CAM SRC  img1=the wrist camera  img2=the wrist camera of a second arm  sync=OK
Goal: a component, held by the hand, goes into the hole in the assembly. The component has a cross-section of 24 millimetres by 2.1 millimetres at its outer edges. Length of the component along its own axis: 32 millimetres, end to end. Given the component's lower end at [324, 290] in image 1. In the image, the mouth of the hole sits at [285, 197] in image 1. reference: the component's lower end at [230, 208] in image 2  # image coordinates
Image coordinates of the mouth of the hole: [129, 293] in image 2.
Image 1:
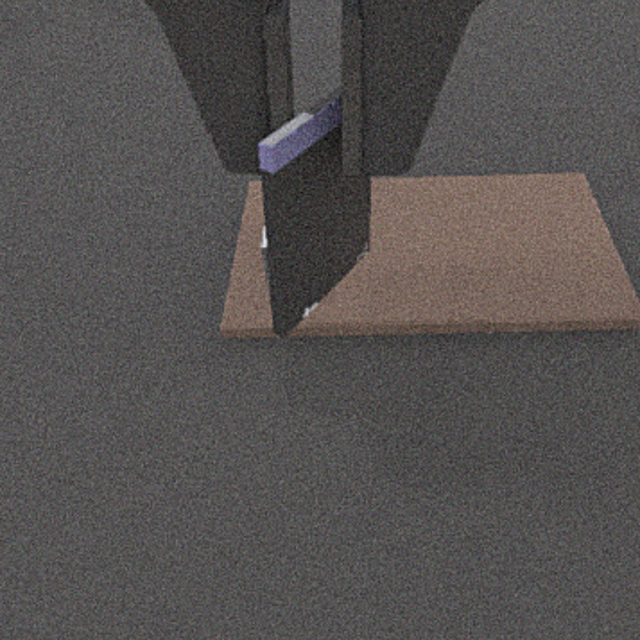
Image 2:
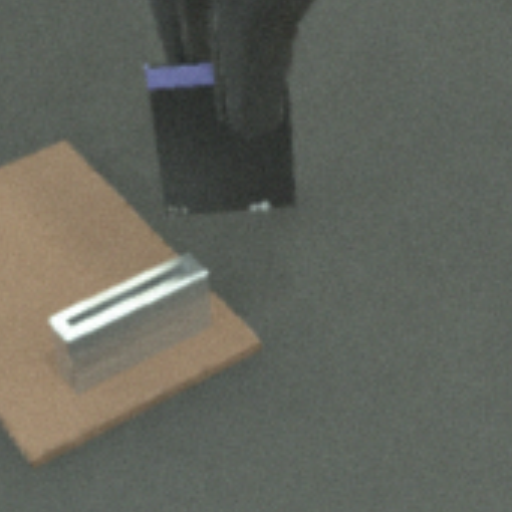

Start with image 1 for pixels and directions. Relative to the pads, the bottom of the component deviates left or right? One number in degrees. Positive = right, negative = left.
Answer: 0

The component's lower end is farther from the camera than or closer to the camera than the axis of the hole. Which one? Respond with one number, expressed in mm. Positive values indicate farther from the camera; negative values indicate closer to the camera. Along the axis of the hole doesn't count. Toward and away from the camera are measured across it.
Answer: -27.2

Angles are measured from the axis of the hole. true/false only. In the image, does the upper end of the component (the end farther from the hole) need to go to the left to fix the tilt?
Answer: true

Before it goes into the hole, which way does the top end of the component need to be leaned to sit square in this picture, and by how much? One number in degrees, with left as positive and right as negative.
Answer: 2°

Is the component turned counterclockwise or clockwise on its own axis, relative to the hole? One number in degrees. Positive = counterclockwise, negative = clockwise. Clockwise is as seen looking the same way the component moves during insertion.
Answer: -32

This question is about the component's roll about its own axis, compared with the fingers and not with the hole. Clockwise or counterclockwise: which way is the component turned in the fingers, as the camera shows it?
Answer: clockwise

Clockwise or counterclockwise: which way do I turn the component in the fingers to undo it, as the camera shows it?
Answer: counterclockwise
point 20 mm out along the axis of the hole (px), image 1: [275, 99]
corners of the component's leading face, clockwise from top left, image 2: [166, 209], [295, 199], [296, 206], [166, 217]
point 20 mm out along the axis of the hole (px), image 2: [116, 206]
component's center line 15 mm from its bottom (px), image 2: [224, 142]
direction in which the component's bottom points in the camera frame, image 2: [0.05, 0.75, 0.66]
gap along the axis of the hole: 0.5 mm
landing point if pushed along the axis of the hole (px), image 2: [231, 210]
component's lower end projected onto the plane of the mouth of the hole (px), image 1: [324, 292]
